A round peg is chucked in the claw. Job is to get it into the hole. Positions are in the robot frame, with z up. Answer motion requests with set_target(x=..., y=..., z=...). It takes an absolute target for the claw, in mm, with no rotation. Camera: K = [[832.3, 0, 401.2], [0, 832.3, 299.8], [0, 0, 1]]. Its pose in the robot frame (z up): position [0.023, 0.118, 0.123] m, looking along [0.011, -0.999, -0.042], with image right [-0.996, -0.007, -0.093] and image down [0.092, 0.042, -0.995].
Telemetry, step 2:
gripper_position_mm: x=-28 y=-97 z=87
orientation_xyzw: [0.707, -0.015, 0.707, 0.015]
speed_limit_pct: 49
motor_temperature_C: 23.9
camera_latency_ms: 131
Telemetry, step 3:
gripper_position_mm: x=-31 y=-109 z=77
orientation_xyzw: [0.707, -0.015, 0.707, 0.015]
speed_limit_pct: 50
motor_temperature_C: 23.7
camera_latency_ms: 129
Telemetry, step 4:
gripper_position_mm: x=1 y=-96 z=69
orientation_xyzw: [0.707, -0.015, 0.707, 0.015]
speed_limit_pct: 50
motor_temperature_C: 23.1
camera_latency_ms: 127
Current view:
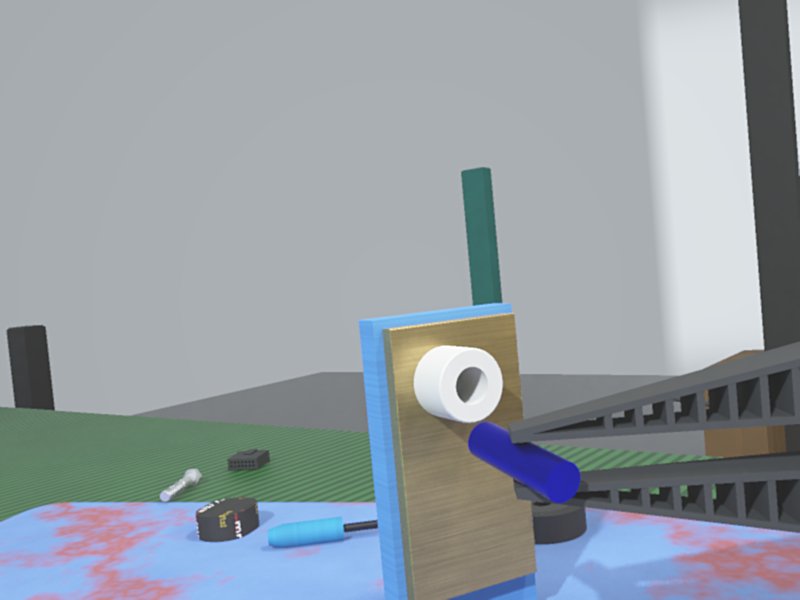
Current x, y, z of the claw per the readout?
x=1 y=-96 z=69

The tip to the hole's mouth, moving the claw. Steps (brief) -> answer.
Now at x=1 y=-96 z=69
Move by x=1 y=-17 z=13
x: 1 + 1 = 2
y: -96 - 17 = -113
z: 69 + 13 = 82
Answer: set_target(x=2, y=-113, z=82)
